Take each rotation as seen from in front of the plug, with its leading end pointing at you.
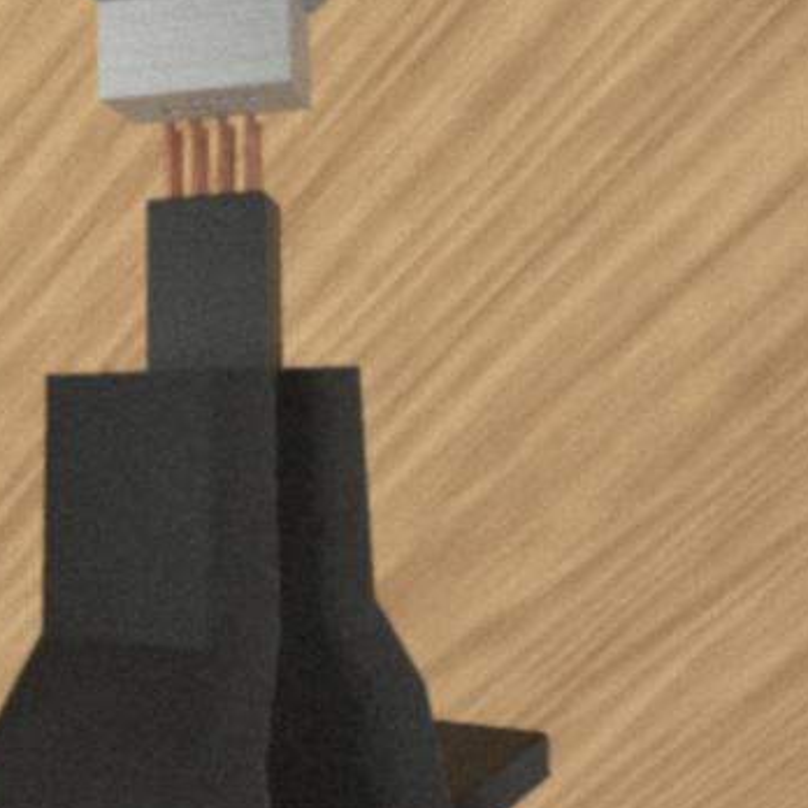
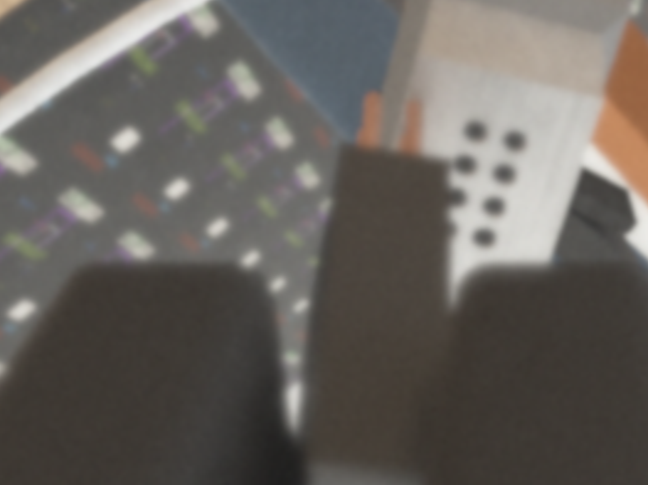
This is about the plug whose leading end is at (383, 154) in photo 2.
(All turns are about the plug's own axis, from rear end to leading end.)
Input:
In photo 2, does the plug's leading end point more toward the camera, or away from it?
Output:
away
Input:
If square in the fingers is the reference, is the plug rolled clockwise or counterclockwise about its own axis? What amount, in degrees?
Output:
counterclockwise, 15°
